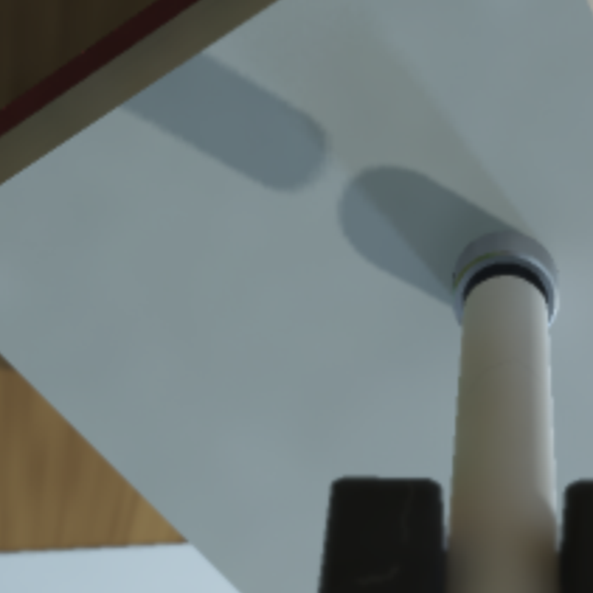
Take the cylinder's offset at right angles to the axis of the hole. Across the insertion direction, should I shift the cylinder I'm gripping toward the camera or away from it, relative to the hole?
I should shift it away from the camera.

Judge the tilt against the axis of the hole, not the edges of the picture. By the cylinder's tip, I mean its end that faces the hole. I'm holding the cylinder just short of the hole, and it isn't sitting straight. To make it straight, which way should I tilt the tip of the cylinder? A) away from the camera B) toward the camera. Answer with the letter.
B

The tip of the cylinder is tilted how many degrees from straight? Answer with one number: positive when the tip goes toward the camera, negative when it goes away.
-2°

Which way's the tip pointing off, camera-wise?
Away from the camera.
